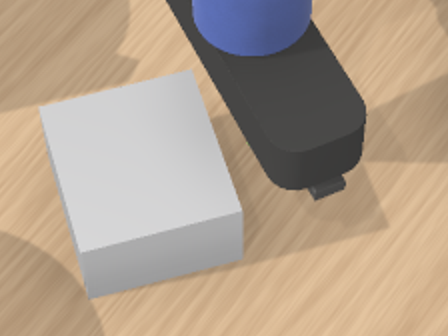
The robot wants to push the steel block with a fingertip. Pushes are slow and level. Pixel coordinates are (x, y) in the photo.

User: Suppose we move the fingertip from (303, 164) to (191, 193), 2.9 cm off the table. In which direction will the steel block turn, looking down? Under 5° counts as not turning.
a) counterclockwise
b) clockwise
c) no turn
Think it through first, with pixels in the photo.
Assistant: In the photo, it goes mostly left.
The center of mass is at (140, 183). Projected to the push's height, it's at (139, 169).
The push's line passes below the center of mass.
Pushing left, below the center of mass, turns it clockwise.
Answer: b
